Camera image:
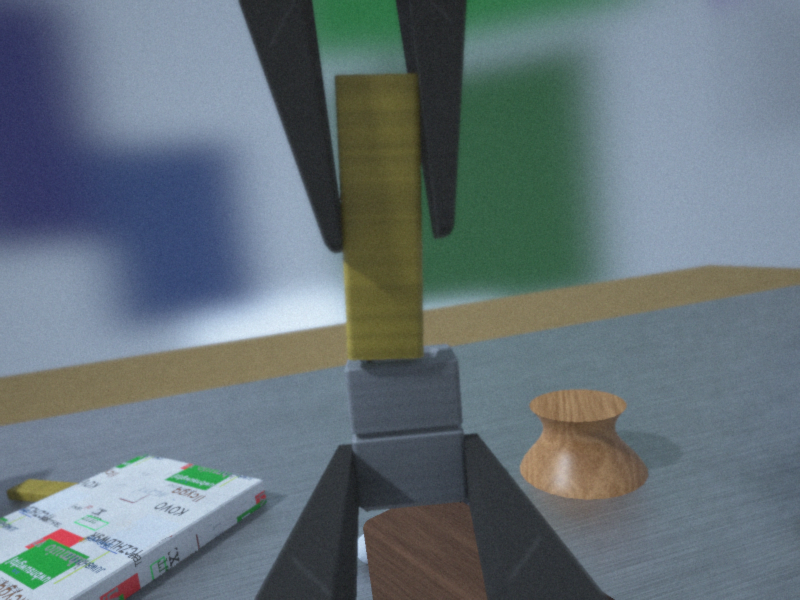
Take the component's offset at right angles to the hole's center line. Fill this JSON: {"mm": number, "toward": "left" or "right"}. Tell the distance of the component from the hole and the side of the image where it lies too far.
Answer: {"mm": 2.3, "toward": "left"}
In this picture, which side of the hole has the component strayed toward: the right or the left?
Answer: It has strayed toward the left.
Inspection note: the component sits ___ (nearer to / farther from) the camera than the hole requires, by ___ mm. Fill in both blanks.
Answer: Nearer to, 4.0 mm
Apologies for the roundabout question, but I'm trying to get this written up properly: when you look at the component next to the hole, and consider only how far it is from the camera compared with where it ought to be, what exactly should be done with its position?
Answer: Move it farther from the camera
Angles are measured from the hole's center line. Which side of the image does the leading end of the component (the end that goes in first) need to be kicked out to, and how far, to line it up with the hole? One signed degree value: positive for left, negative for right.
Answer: -3.4°
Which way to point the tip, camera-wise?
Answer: Toward the camera.
